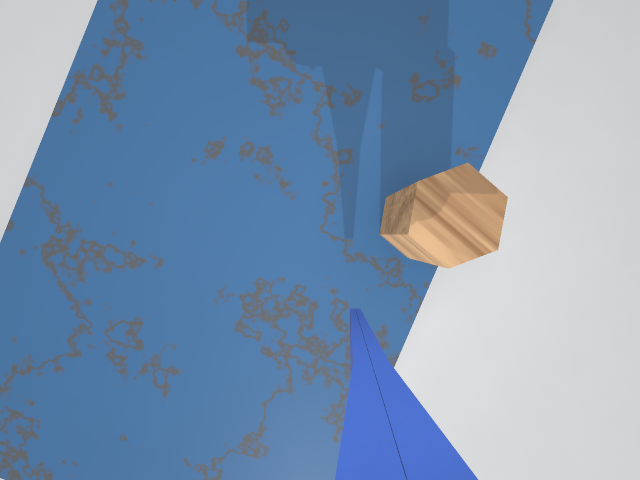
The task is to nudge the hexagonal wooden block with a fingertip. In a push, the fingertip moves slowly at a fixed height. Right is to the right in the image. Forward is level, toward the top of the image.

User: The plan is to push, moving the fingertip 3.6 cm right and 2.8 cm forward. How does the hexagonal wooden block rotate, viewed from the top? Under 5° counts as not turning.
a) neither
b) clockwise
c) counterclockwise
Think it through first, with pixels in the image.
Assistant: The push goes from (354, 311) to (434, 249).
In the image, it goes mostly right.
The center of mass is at (432, 219).
The push's line passes below the center of mass.
Pushing right, below the center of mass, turns it counterclockwise.
Answer: c

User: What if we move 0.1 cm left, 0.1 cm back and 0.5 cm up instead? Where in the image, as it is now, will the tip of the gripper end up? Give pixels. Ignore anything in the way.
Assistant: (354, 318)

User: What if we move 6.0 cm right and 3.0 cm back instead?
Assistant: (483, 373)
